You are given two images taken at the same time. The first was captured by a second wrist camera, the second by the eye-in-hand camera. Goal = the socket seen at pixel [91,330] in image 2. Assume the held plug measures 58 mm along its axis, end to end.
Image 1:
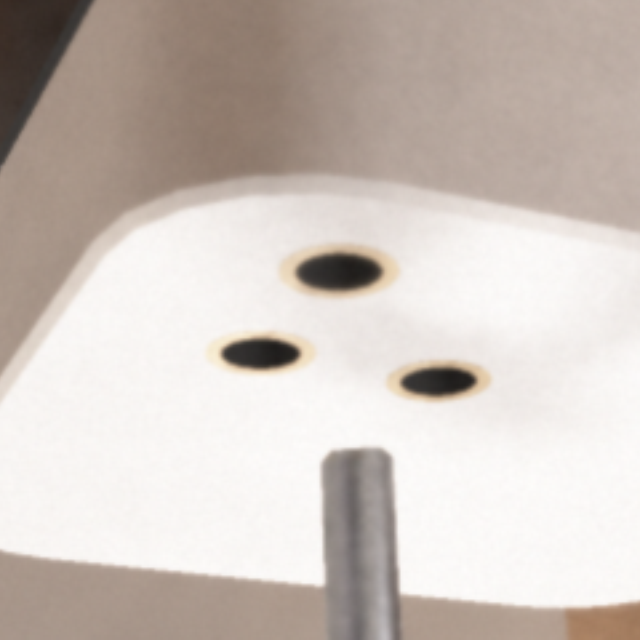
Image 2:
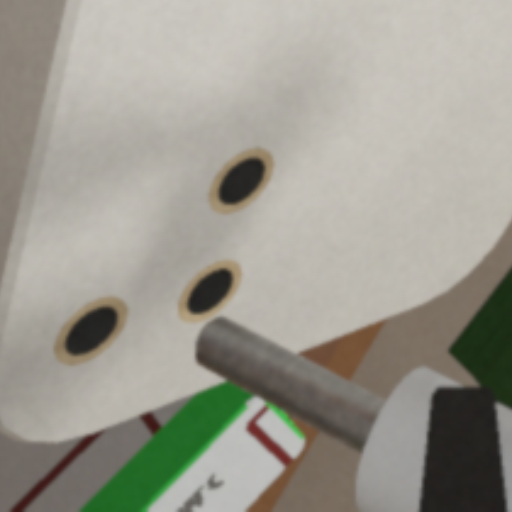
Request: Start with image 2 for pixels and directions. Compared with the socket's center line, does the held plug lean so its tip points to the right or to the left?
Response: left
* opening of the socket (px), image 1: (339, 271)
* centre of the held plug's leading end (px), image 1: (356, 448)
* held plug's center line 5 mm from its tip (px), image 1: (360, 545)
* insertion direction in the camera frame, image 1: [-0.04, -0.82, 0.57]
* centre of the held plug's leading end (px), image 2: (206, 337)
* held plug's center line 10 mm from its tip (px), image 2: (308, 392)
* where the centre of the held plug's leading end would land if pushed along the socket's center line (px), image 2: (158, 278)
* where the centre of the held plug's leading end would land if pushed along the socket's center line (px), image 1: (356, 321)
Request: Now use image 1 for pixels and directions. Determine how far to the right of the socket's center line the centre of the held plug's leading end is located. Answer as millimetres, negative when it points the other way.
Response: 0.9
